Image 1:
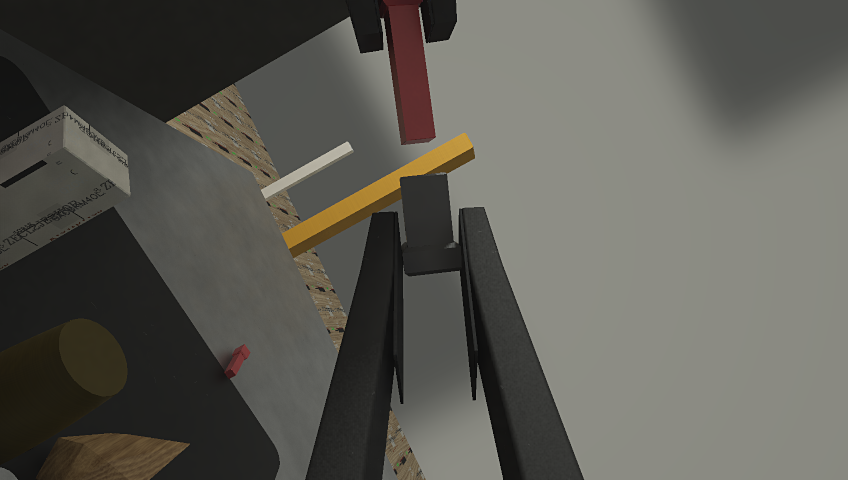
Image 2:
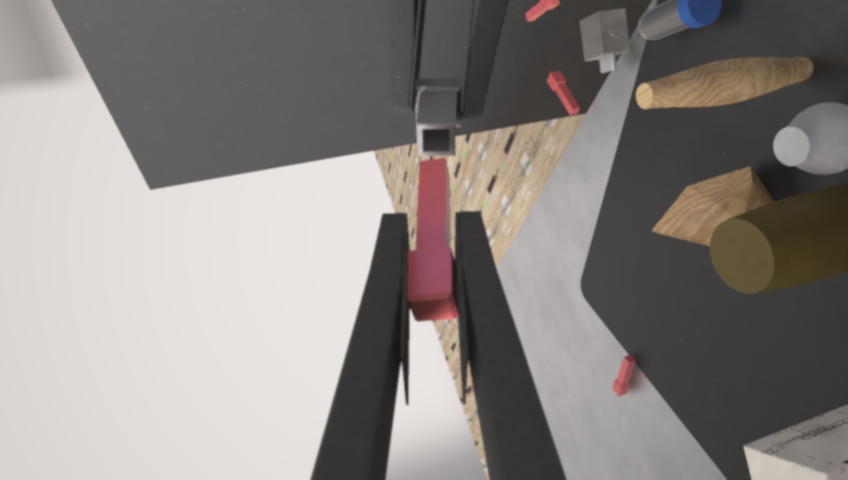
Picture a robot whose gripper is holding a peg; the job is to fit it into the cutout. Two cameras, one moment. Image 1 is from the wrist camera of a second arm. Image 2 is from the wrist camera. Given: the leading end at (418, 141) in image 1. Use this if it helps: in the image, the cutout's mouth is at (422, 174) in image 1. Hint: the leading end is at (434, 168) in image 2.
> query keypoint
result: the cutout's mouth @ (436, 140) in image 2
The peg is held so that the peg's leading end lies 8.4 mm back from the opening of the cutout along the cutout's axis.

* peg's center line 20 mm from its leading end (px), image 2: (433, 220)
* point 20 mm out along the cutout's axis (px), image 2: (433, 185)
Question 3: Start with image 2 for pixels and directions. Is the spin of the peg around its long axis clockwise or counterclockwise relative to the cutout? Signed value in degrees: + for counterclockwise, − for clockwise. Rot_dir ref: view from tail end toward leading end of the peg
+9
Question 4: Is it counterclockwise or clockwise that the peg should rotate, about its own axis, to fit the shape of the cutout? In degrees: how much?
9 degrees clockwise
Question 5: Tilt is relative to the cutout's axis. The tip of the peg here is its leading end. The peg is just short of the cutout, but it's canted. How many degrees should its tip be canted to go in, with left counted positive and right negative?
-2°
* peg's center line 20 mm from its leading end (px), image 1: (407, 62)
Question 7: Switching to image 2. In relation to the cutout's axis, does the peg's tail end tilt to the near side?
no
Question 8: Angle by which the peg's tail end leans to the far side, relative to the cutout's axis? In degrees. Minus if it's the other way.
+4
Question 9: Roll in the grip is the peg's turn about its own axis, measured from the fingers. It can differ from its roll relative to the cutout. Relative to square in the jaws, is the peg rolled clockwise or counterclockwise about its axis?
counterclockwise
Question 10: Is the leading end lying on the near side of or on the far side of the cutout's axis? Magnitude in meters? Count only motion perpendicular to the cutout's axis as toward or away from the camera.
0.0036 m to the far side
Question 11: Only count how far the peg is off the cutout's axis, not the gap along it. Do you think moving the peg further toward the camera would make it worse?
No
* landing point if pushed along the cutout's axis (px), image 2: (435, 151)
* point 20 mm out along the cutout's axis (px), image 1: (413, 92)
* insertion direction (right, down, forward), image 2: [0.05, -0.71, 0.70]
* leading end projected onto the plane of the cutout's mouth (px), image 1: (421, 174)
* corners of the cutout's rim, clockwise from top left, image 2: (422, 129), (449, 129), (449, 152), (423, 151)
